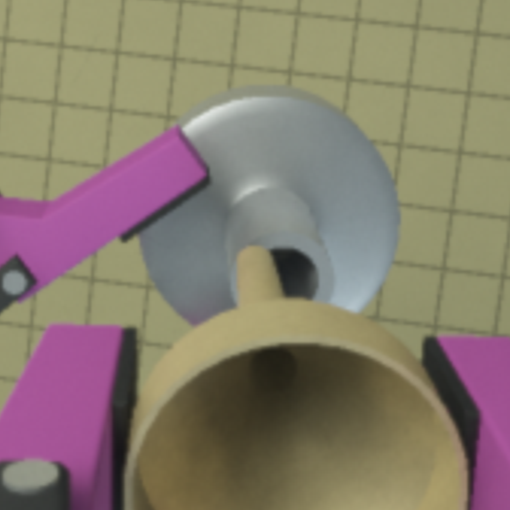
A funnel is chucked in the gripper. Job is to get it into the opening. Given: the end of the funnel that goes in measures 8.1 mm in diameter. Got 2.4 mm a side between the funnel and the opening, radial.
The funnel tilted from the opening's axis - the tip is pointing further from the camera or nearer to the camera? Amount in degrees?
0 degrees

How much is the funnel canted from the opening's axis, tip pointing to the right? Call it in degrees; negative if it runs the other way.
0

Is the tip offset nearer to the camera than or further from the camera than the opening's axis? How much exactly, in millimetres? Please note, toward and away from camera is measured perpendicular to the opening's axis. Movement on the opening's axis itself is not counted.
5.5 mm nearer

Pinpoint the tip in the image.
(254, 263)

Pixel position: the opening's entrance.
(282, 281)

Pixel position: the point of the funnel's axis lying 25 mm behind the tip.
(264, 316)

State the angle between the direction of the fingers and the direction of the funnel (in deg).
0

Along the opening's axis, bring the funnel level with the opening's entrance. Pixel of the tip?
(253, 257)

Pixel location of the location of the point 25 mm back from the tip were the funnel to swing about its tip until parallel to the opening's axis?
(264, 316)
